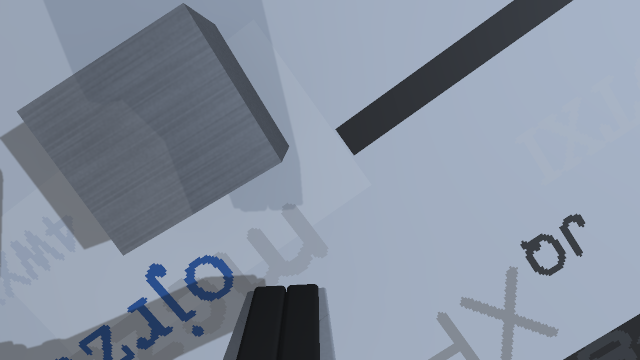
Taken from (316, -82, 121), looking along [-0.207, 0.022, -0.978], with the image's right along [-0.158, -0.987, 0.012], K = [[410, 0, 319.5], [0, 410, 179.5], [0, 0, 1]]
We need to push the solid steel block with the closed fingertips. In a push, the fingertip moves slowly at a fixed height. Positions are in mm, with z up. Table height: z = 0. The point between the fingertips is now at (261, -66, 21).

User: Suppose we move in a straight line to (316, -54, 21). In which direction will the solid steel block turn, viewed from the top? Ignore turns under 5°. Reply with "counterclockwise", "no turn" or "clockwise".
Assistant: counterclockwise
